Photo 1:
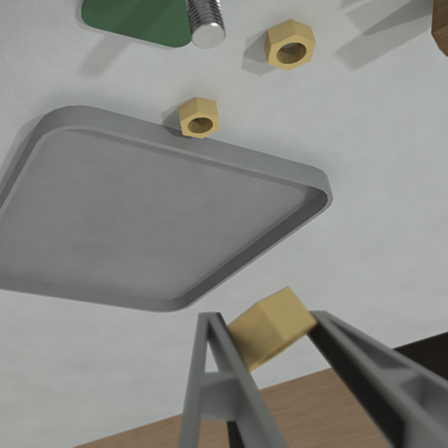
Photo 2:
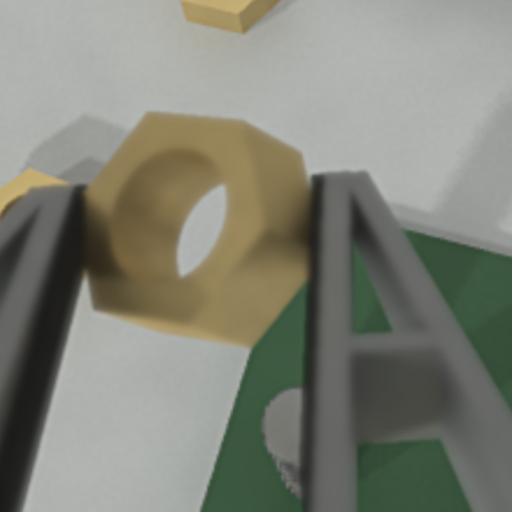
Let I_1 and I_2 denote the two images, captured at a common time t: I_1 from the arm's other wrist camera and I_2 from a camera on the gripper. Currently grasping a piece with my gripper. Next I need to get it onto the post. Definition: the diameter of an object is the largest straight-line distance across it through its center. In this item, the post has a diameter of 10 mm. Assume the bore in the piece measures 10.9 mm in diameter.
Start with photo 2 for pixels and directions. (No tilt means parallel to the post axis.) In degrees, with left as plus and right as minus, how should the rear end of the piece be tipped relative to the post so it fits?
-29°
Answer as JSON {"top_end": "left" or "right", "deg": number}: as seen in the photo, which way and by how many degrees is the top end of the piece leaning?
{"top_end": "left", "deg": 29}
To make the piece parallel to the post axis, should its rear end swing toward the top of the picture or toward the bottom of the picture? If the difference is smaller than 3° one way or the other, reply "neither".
neither
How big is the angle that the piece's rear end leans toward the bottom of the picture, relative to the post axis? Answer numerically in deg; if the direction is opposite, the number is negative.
0
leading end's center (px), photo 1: [254, 312]
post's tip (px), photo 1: [208, 37]
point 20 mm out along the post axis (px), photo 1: [217, 89]
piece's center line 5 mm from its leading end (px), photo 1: [269, 333]
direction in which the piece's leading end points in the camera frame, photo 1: [-0.50, -0.73, 0.46]
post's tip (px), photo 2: [300, 423]
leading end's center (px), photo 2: [232, 243]
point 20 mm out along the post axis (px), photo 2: [288, 393]
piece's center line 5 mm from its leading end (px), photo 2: [195, 227]
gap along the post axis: 81.1 mm
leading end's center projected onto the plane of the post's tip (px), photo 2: [298, 421]
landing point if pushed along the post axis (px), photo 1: [209, 37]
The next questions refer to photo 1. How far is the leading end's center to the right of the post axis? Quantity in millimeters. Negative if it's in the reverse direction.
0.1
